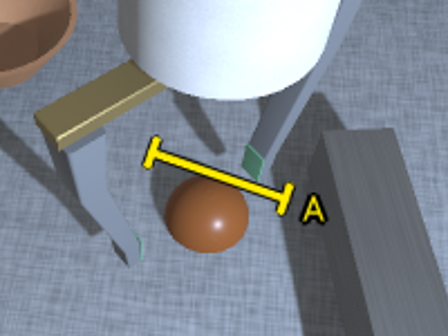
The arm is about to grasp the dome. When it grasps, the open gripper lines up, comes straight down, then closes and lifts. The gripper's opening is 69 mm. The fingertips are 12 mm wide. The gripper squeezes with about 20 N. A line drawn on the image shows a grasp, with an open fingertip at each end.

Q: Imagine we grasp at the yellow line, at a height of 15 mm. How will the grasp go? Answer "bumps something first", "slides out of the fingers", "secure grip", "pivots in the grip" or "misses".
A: slides out of the fingers
